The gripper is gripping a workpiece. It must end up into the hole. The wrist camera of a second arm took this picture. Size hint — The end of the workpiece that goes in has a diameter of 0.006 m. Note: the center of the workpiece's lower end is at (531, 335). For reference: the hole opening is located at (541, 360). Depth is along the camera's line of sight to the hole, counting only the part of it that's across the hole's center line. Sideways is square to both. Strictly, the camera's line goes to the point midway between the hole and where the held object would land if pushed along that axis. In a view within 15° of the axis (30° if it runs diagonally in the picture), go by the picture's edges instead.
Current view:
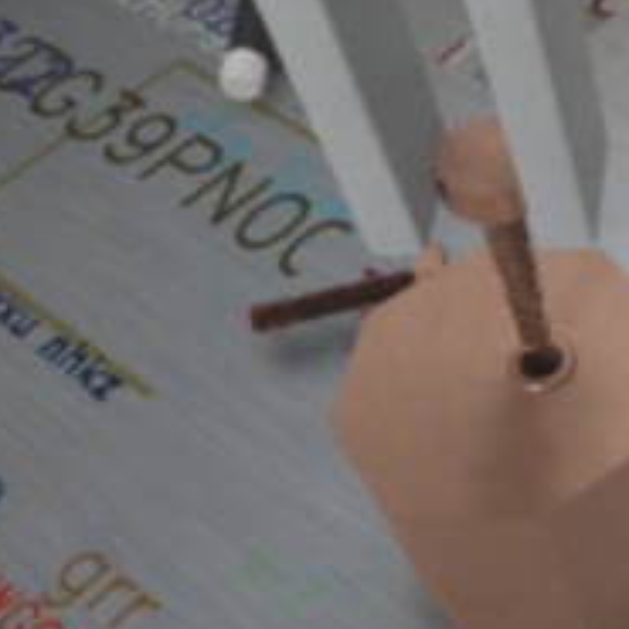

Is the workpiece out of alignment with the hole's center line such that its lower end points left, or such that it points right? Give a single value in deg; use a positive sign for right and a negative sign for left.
-3
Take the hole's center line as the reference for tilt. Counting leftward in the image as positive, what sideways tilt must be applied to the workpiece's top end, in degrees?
3°
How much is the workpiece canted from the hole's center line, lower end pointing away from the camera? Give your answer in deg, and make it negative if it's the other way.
2
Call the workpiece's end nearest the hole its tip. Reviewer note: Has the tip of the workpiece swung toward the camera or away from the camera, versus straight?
The tip has swung 2° away from the camera.
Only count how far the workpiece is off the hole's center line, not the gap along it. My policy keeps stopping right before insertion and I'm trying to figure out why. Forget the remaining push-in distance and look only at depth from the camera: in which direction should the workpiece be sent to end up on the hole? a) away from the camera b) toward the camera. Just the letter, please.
b
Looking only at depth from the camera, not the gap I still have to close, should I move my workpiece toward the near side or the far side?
Toward the near side.
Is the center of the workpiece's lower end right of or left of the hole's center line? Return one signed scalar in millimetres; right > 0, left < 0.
-0.2
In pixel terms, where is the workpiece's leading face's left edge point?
(512, 341)
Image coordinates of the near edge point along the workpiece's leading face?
(536, 350)
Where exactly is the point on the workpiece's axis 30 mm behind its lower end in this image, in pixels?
(499, 202)
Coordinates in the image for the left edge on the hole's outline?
(519, 368)
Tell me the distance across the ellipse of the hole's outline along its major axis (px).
46 px
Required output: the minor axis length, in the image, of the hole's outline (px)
35 px
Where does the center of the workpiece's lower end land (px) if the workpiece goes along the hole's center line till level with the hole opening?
(536, 349)
